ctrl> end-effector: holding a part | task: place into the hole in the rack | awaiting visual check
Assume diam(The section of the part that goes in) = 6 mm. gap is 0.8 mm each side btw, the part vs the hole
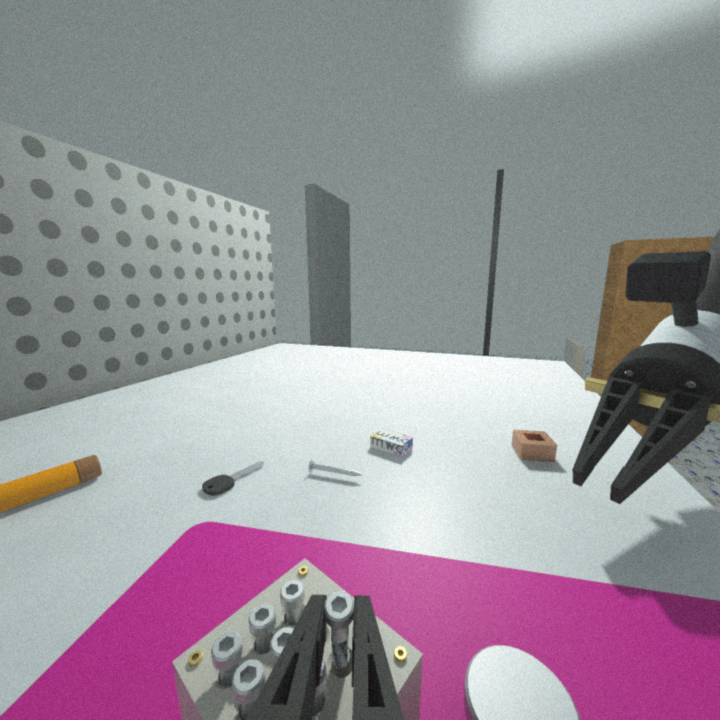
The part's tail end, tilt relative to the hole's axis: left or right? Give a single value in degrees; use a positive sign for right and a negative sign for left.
0
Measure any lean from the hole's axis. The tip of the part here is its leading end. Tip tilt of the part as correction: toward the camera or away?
As correction, the tip should be tilted 8° toward the camera.
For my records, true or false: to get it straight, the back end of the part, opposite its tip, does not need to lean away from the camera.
False
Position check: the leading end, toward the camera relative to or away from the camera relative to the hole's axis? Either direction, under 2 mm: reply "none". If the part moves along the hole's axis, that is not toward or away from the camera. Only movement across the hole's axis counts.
none
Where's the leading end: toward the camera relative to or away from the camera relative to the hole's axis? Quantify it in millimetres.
0.8 mm away
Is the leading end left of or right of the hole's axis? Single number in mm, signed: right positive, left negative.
-0.4
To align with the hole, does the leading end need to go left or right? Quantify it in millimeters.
0.4 mm right
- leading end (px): (340, 658)
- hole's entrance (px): (342, 662)
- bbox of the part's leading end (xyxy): [332, 648, 349, 668]
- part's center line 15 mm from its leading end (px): (339, 630)
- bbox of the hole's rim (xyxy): [331, 650, 353, 675]
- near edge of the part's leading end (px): (340, 668)
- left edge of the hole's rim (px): (330, 663)
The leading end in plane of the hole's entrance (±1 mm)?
yes
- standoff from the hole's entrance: 0.5 mm
